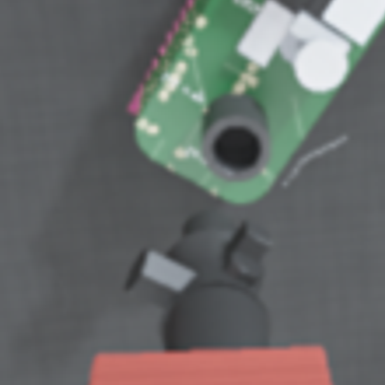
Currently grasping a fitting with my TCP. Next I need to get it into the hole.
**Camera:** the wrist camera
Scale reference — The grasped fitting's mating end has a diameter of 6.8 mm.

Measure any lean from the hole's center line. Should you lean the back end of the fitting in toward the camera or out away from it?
toward
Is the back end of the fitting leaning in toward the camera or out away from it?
away
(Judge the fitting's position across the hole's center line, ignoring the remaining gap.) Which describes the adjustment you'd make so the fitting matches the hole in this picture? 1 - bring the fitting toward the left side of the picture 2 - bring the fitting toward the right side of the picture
2
